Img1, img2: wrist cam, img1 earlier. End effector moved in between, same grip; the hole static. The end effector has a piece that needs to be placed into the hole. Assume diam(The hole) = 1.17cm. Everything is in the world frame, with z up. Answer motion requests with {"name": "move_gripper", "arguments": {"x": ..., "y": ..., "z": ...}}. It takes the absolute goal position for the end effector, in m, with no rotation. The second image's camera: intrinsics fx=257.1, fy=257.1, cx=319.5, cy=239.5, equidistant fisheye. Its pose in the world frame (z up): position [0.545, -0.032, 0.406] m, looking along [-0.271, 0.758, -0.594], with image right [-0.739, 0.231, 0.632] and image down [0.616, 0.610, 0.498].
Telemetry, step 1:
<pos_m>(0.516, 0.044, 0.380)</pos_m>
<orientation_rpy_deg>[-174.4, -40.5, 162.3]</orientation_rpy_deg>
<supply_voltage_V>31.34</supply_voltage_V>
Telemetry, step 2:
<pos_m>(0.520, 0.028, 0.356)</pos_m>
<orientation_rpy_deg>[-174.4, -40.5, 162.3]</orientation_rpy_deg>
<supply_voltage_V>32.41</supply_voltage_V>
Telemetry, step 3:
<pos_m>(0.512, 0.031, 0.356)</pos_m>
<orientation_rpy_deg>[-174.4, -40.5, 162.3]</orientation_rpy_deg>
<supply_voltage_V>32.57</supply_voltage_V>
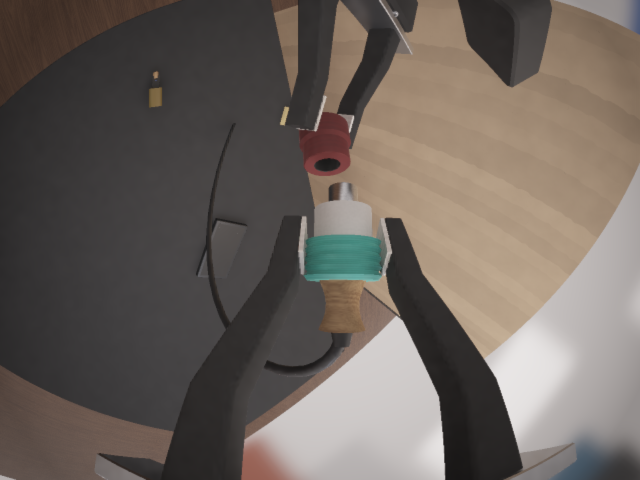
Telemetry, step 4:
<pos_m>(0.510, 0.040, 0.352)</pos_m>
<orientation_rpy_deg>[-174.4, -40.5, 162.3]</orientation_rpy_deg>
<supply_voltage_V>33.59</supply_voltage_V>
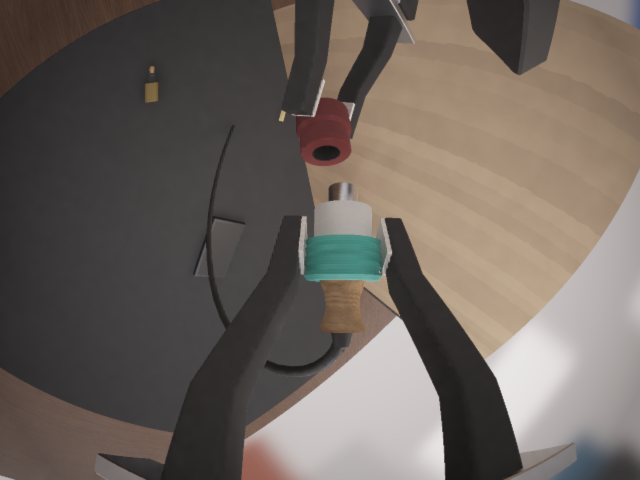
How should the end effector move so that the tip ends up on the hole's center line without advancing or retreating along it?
{"name": "move_gripper", "arguments": {"x": 0.513, "y": 0.043, "z": 0.347}}
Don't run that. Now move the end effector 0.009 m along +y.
{"name": "move_gripper", "arguments": {"x": 0.510, "y": 0.049, "z": 0.352}}
